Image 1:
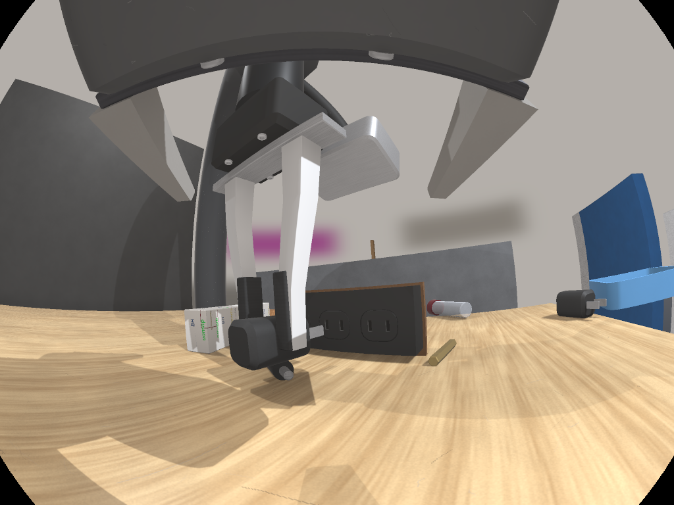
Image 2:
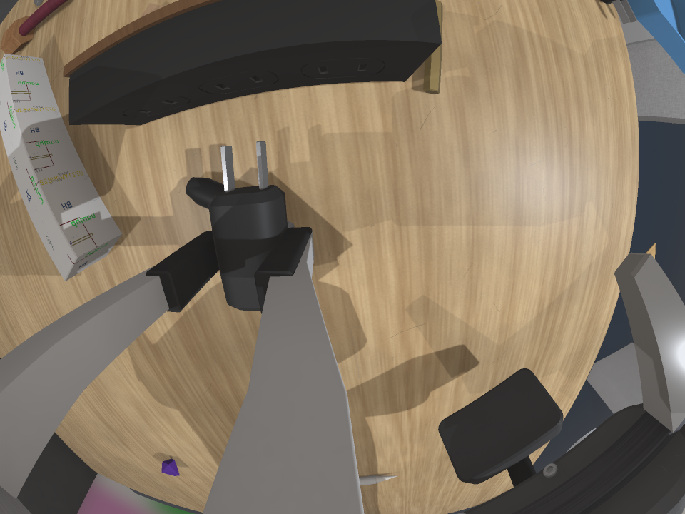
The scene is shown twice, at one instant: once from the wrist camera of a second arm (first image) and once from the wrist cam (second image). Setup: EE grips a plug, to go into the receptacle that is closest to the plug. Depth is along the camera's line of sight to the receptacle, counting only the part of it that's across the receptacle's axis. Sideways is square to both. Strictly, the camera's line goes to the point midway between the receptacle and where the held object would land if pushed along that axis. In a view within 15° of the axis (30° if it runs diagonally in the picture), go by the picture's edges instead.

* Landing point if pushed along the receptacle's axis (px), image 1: (333, 325)

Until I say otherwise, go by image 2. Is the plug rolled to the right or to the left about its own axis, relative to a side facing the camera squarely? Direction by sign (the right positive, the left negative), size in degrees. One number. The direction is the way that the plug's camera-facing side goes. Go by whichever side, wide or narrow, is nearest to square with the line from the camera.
-21
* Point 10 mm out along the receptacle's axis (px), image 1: (325, 327)
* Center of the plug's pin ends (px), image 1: (315, 329)
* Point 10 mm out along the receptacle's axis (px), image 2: (240, 110)

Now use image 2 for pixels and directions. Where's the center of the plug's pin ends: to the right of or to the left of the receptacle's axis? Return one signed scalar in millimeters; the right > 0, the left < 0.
0
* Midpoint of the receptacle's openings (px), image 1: (333, 325)
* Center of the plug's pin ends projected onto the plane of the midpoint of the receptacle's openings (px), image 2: (238, 83)
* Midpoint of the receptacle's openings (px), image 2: (238, 83)
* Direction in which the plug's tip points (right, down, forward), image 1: [0.58, 0.09, 0.81]
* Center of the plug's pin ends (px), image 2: (243, 143)
